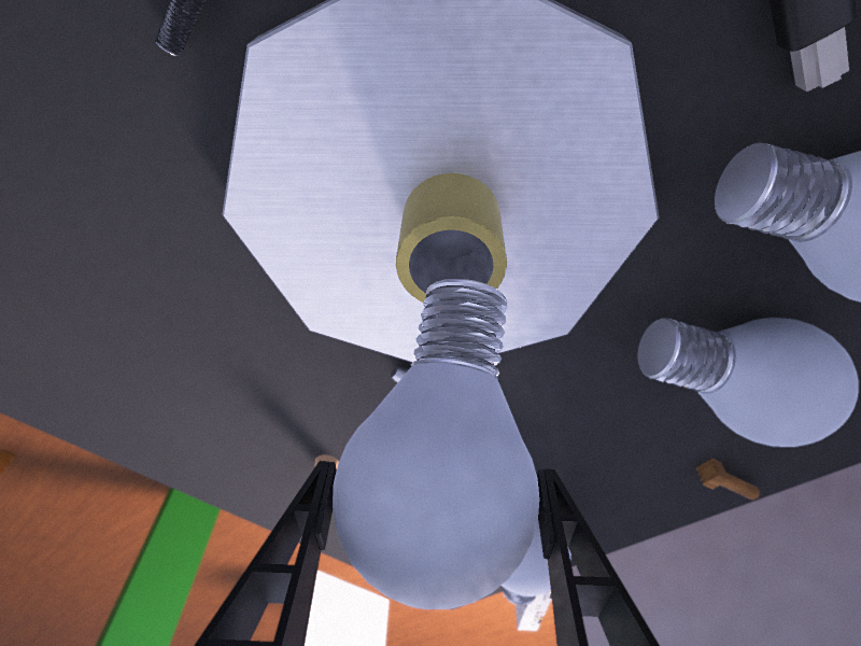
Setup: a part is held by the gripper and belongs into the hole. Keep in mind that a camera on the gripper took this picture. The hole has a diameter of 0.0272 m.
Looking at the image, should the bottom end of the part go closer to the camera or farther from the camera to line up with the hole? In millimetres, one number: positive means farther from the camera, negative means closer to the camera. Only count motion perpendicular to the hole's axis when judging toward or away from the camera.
-2.7
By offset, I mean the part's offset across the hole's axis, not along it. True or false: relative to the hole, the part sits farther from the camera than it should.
True
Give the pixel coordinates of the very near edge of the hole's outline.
(450, 229)
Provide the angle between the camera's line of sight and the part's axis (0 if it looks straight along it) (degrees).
66
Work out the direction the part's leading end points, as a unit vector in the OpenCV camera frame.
[0.17, -0.92, 0.35]
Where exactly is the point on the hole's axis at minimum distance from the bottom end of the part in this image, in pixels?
(450, 289)
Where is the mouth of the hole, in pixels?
(451, 266)
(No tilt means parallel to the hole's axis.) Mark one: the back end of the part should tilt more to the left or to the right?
right
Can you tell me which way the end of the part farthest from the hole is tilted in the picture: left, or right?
Left
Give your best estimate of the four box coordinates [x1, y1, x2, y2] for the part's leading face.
[429, 278, 505, 312]
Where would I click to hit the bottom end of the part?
(466, 296)
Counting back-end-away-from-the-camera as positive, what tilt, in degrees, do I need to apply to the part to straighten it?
-28 degrees
